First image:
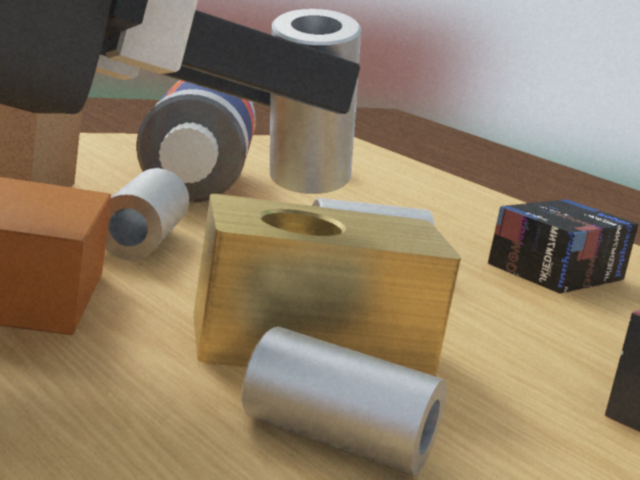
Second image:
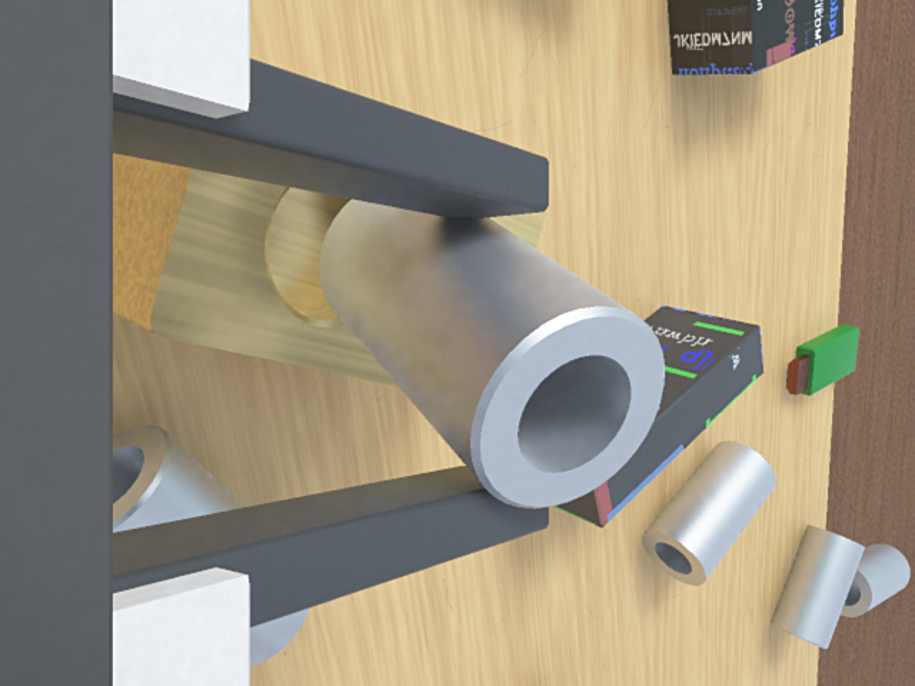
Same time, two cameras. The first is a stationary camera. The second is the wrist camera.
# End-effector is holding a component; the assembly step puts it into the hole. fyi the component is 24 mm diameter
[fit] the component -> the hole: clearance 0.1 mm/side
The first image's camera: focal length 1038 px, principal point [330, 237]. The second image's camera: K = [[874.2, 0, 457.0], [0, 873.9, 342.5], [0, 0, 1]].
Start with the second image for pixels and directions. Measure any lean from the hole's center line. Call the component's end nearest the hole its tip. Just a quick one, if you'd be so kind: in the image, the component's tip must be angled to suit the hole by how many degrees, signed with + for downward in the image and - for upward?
+15°
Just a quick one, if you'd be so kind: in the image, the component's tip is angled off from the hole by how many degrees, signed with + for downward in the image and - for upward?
-15°
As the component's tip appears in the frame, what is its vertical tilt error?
Tip tilted up
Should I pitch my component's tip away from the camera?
No.
